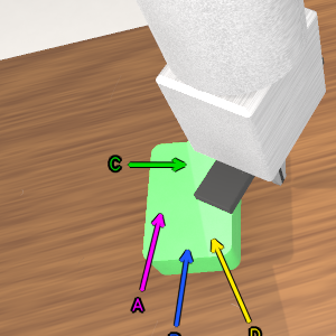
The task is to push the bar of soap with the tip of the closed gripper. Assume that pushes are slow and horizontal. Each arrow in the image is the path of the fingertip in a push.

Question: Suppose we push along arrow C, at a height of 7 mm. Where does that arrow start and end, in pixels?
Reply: From (130, 164) to (183, 164)

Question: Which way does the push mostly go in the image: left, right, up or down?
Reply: right

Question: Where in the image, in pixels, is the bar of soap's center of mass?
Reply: (195, 206)

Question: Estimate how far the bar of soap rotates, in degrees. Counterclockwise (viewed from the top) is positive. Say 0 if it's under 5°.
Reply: -14
